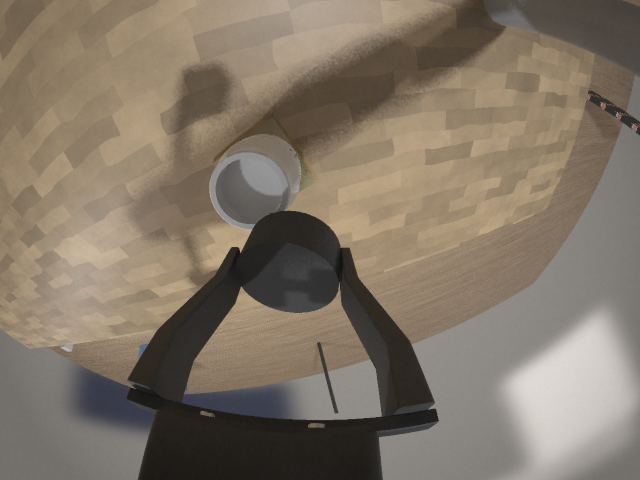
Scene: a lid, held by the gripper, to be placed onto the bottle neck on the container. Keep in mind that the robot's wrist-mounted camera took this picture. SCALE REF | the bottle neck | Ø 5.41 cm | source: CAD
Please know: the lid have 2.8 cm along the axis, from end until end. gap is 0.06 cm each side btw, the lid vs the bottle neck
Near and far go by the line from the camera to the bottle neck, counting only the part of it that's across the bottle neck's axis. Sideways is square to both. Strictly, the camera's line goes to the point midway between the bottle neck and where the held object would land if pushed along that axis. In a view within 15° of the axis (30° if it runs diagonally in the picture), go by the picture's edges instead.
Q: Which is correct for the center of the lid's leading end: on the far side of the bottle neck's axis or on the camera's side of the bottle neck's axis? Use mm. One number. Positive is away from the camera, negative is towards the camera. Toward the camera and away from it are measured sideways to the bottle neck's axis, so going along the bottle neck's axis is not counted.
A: 22
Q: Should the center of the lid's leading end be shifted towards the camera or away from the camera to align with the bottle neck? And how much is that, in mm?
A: 22 mm towards
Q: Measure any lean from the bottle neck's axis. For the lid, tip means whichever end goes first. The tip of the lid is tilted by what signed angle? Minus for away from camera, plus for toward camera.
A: +12°
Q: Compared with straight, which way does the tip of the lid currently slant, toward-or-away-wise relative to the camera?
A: Toward the camera
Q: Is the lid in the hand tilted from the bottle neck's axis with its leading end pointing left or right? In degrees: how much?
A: 4 degrees right
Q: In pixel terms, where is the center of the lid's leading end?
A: (294, 249)
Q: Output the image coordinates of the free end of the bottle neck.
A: (248, 192)
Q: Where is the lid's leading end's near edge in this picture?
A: (309, 214)
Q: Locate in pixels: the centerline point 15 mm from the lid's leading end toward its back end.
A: (289, 266)
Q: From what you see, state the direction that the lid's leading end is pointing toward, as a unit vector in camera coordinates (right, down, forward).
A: [0.10, -0.63, 0.77]
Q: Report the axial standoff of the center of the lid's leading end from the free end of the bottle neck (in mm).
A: 14
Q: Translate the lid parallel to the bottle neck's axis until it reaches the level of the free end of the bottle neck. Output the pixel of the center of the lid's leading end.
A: (295, 239)
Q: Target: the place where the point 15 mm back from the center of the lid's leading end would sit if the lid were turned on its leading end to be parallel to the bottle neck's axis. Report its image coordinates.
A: (293, 263)
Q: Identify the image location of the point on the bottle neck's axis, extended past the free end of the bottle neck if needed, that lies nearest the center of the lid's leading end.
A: (242, 200)
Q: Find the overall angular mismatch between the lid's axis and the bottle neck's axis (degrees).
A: 13
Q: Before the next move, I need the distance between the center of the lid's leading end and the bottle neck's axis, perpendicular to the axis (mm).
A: 45
